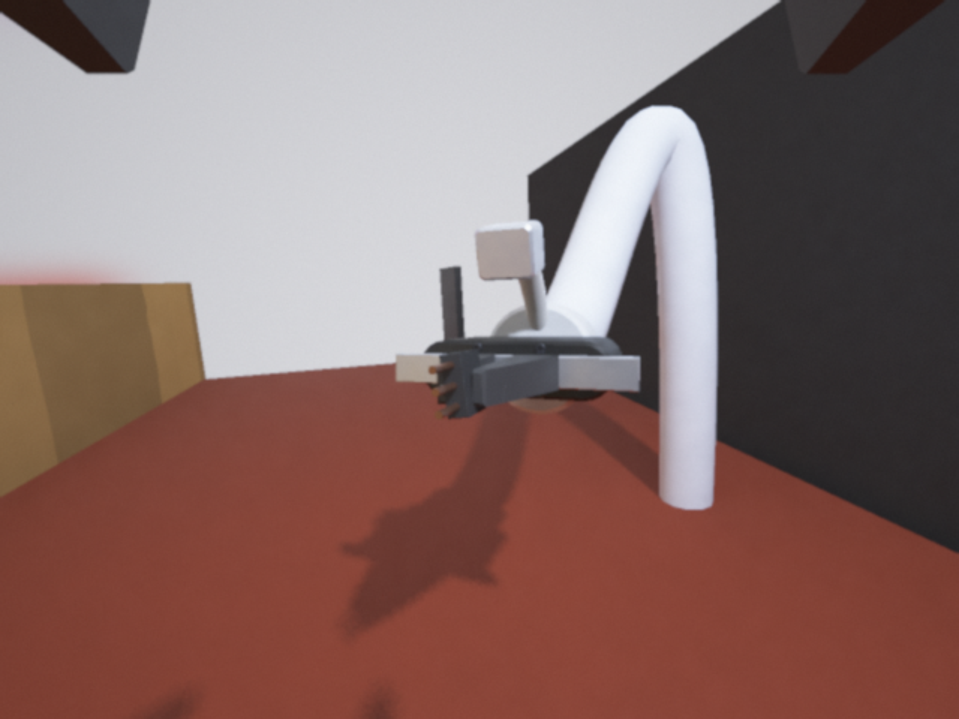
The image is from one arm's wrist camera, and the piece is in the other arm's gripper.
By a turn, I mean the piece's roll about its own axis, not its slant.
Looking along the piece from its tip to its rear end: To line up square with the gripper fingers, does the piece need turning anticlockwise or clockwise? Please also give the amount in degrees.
7 degrees clockwise

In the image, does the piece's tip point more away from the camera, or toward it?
toward

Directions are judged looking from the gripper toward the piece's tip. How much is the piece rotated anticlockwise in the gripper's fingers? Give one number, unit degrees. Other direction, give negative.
-7
